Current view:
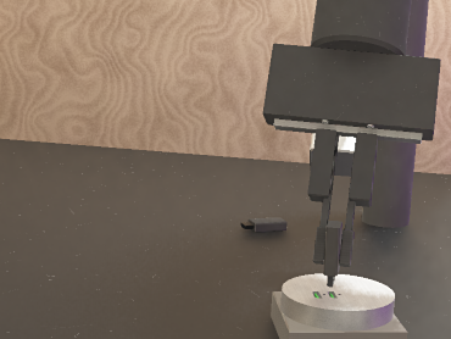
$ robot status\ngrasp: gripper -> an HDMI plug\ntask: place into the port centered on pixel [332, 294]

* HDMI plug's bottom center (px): (330, 284)
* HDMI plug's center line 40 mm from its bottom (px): (334, 230)
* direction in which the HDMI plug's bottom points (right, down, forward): [-0.06, 0.98, 0.18]
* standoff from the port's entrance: 5.8 mm
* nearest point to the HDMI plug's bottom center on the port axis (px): (332, 286)
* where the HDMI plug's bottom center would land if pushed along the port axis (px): (330, 291)
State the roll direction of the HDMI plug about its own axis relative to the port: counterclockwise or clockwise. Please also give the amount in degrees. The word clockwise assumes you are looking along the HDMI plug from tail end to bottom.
Hard to tell from this view: probably between 28° clockwise and 2° counterclockwise. I'd look again from closer, or from another side.
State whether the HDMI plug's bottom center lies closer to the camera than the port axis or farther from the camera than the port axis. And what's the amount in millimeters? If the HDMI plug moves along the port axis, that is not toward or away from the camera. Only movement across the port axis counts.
Hard to tell from this view: somewhere between 1.0 mm farther and 13.0 mm farther. I'd look again from closer, or from another side.
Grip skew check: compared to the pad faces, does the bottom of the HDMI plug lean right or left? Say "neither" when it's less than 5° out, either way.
neither
